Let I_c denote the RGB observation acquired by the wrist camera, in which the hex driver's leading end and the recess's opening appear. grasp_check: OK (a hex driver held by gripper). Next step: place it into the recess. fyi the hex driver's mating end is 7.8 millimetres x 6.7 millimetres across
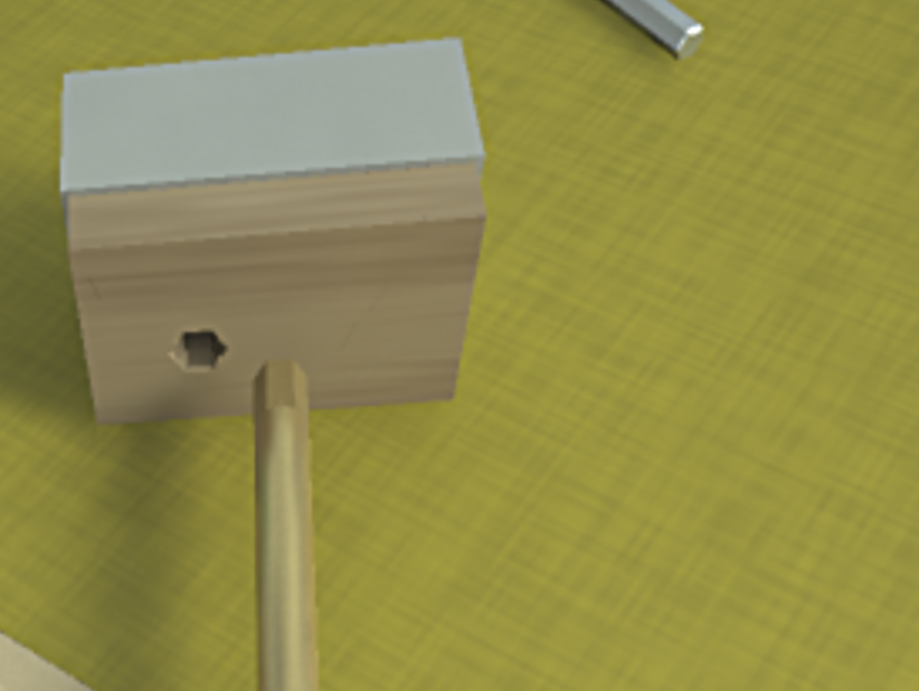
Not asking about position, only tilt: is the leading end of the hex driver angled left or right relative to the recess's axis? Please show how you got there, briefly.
Leading end at (279, 375)
50 mm back along its center line: (287, 659)
If it were straight, that would be at (304, 665)
The difference has a component of 17.5 px left
At about 7.9 px/mm, that's 17.5 / 7.9 = 2.2 mm
Its rear end leans asin(2.2 / 50) = 3° that way, so its leading end points right
Answer: Right
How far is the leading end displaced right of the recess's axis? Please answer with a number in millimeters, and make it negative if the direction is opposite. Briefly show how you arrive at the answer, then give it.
Leading end at (279, 375), recess at (198, 351)
Gap along the axis ≈ 5.9 mm
Pushed straight in, it lands at (277, 345)
Its miss has a component of 79.3 px right
Scale that way ≈ 6.76 px/mm
Offset = 79.3 / 6.76 = 11.7 mm
Answer: 11.7
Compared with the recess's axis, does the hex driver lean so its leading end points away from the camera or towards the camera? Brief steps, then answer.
Leading end at (279, 375)
50 mm back along its center line: (287, 659)
If it were straight, that would be at (304, 665)
The difference has a component of 6.5 px towards the camera
At about 4.2 px/mm, that's 6.5 / 4.2 = 1.5 mm
Its rear end leans asin(1.5 / 50) = 2° that way, so its leading end points away from the camera
Answer: Away
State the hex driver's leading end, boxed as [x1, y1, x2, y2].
[258, 359, 301, 390]
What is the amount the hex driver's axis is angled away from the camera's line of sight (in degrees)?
44 deg
